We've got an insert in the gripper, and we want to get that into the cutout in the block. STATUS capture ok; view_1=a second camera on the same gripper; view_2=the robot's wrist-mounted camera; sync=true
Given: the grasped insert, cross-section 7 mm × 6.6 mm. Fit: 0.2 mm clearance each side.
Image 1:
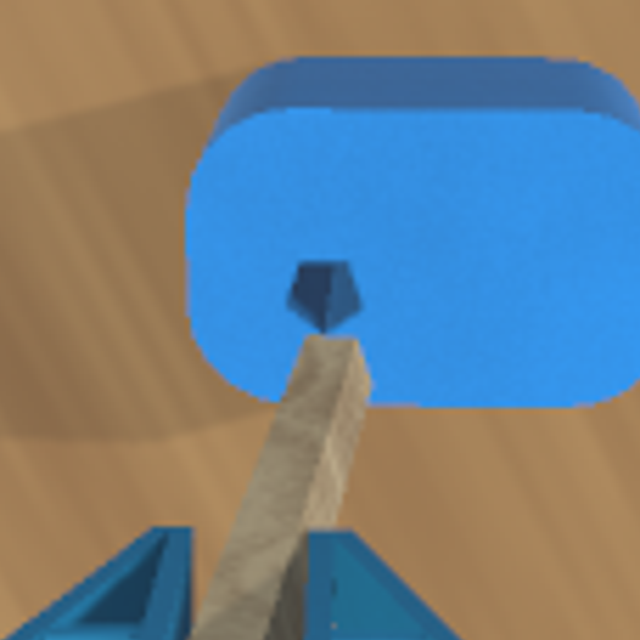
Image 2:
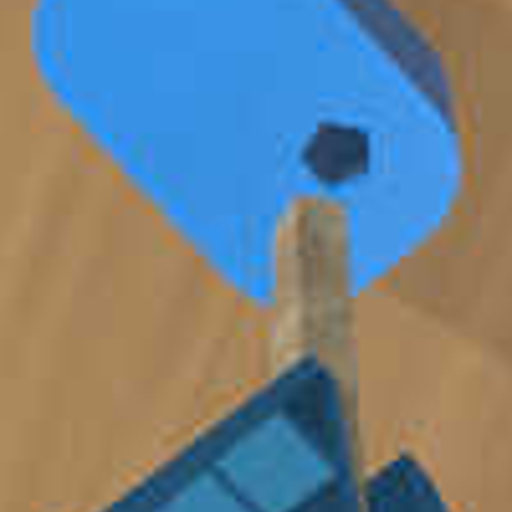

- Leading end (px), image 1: (331, 369)
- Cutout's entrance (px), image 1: (323, 296)
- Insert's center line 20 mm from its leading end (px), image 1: (303, 454)
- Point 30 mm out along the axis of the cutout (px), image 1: (305, 403)
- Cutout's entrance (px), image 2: (338, 155)
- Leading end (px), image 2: (313, 227)
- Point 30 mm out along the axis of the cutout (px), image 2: (333, 257)
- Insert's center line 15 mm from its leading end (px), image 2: (315, 295)
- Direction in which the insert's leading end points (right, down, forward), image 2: [-0.03, -0.20, 0.98]
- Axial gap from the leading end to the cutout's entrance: 24.0 mm
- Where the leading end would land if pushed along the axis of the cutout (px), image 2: (320, 148)
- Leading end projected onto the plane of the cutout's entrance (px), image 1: (342, 287)
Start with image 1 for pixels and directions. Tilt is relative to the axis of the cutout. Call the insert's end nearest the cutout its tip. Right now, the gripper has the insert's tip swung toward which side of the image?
Right
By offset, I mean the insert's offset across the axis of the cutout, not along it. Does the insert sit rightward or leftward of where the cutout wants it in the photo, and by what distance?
Rightward, 1.7 mm
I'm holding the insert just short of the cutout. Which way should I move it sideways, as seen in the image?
Left.
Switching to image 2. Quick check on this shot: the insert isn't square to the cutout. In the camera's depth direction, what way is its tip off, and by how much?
Toward the camera, 3°
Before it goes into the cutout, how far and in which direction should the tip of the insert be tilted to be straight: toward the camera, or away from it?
3° away from the camera
